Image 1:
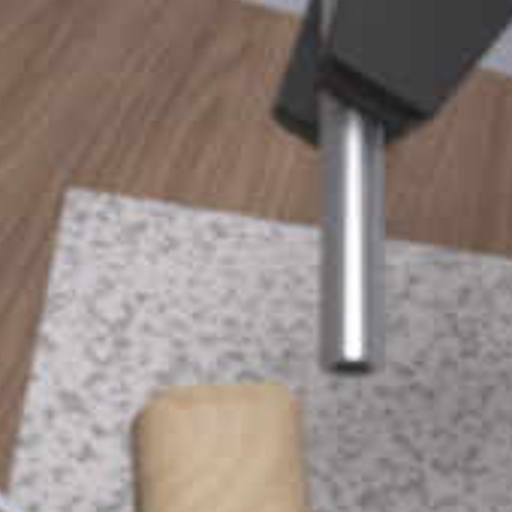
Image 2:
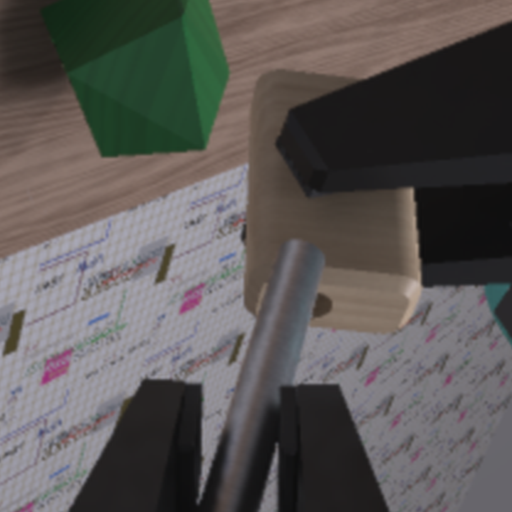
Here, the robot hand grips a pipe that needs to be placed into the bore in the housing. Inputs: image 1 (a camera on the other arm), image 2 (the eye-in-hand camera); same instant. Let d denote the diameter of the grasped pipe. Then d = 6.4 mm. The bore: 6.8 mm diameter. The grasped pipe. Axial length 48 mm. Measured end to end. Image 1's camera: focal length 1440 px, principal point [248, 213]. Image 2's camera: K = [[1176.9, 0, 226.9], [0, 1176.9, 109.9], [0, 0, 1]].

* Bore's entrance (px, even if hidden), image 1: [208, 397]
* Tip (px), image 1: [351, 367]
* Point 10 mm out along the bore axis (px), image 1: [203, 290]
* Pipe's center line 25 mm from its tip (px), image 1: [352, 137]
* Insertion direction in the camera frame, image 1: [0.06, 0.98, -0.20]
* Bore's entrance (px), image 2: [308, 305]
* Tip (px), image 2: [300, 257]
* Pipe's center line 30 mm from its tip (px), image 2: [246, 446]
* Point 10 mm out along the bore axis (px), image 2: [309, 367]
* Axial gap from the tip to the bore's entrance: 0.0025 m
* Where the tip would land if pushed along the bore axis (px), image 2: [300, 242]
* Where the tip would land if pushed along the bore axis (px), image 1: [353, 393]
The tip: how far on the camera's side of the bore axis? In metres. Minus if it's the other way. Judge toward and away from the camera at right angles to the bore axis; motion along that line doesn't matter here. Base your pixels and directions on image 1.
-0.0055
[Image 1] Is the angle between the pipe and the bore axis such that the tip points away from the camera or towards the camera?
Towards
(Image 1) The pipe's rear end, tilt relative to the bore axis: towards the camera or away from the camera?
Away
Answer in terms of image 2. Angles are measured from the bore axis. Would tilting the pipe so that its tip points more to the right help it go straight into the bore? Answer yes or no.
no
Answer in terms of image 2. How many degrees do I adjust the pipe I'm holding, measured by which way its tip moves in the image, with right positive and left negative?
-11.7°
